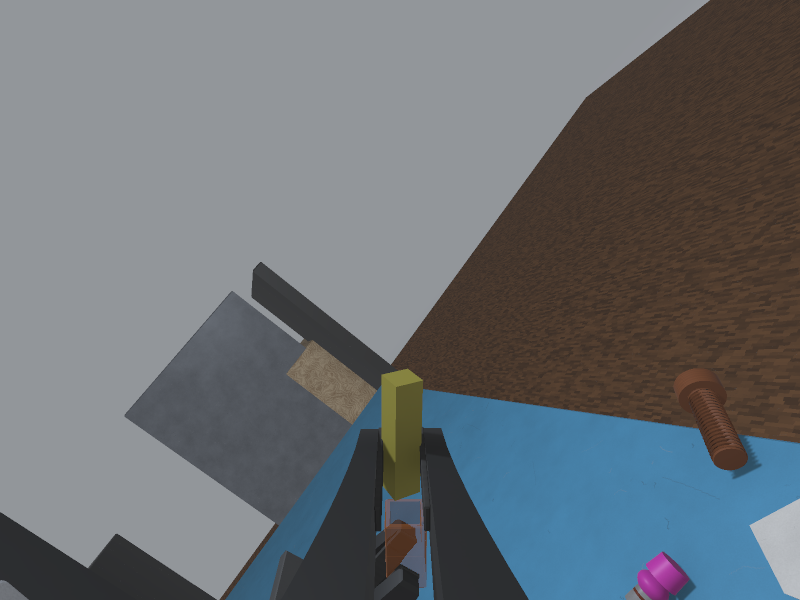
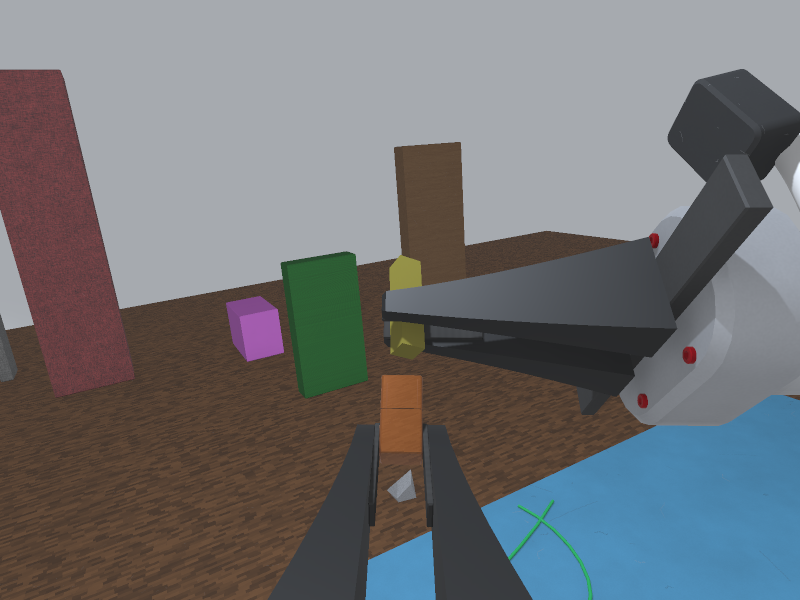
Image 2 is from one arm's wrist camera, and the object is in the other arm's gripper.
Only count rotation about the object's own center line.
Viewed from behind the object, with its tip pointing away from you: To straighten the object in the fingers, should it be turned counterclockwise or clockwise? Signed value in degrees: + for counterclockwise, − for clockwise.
-28.7

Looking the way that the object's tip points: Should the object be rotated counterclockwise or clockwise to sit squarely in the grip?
clockwise
